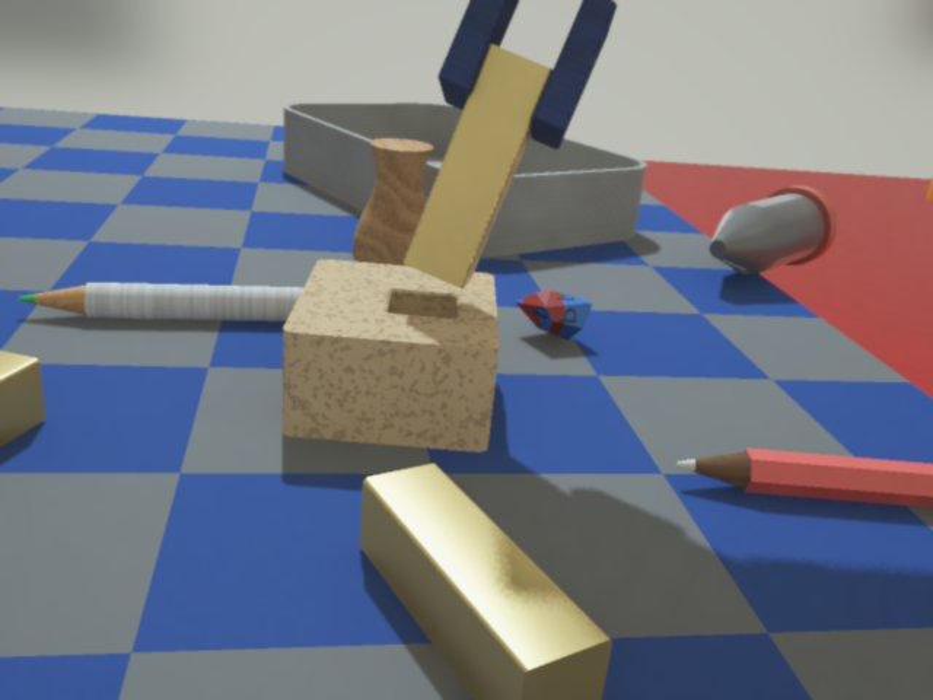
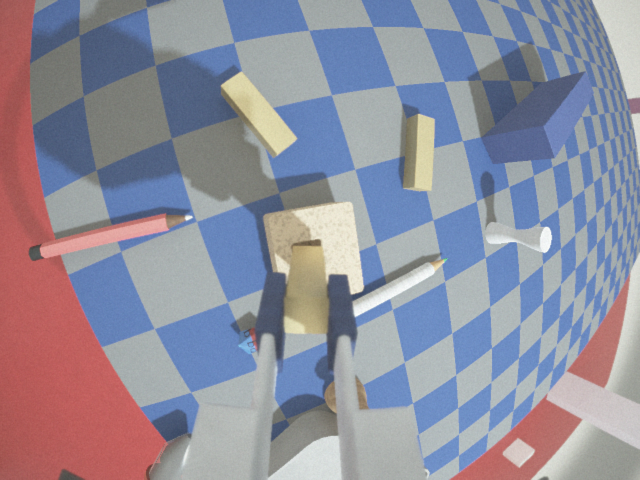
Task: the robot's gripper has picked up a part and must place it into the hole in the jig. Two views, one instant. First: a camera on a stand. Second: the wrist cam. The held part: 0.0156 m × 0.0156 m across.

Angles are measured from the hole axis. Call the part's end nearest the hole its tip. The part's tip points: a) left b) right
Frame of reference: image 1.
a
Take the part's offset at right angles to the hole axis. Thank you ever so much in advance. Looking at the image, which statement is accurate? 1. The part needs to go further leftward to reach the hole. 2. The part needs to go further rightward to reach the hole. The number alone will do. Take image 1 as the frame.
1
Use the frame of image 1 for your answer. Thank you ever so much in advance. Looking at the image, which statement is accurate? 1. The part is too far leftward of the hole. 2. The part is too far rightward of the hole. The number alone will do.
2
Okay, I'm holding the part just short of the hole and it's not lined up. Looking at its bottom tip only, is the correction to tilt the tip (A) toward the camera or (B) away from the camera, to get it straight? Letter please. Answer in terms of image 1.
B
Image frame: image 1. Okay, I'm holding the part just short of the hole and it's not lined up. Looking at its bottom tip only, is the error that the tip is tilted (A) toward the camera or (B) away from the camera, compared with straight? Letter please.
A
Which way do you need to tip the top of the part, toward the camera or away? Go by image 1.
toward
